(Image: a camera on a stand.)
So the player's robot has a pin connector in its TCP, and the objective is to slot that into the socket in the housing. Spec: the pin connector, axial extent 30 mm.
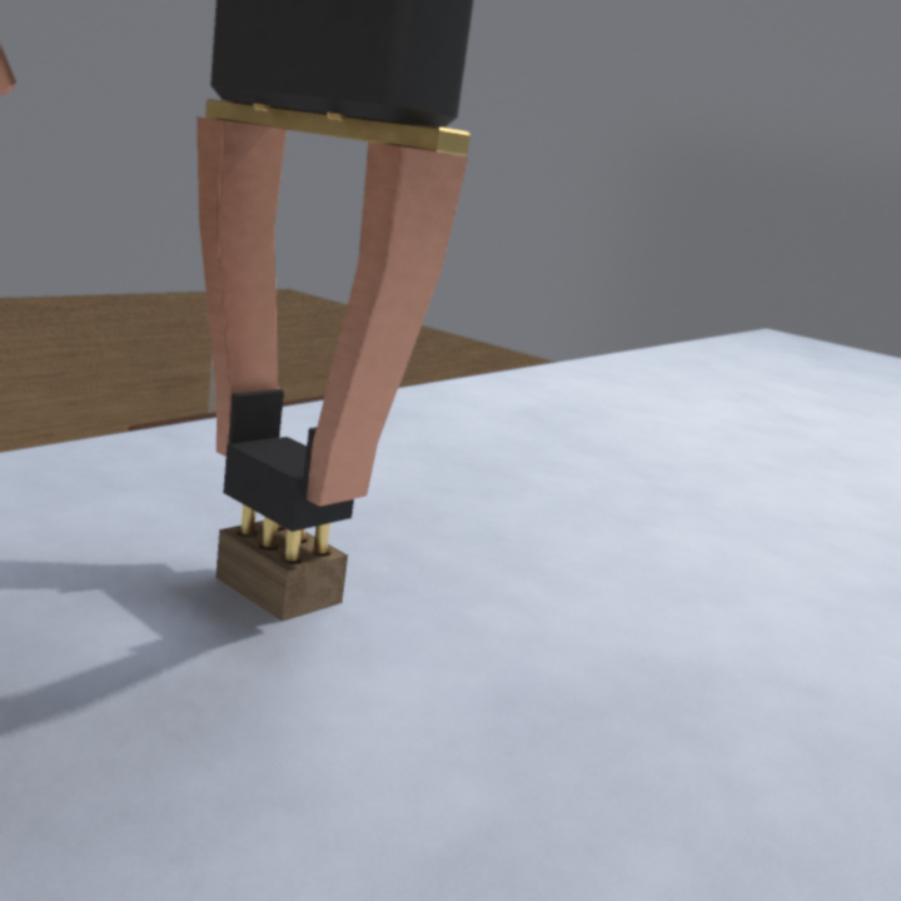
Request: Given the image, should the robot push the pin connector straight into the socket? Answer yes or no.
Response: Yes. It's lined up and straight, so slide it straight in.
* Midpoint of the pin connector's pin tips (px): (283, 540)
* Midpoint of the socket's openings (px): (283, 542)
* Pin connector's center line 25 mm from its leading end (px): (290, 470)
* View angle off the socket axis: 67°
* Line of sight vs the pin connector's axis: 67°
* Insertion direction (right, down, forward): [-0.14, 0.95, 0.29]
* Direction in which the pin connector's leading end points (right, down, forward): [-0.14, 0.95, 0.29]

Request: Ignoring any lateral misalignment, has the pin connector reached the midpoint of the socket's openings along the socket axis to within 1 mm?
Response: Yes
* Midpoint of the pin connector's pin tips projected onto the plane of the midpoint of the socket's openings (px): (283, 542)
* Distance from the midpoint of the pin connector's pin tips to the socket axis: 0.0 mm
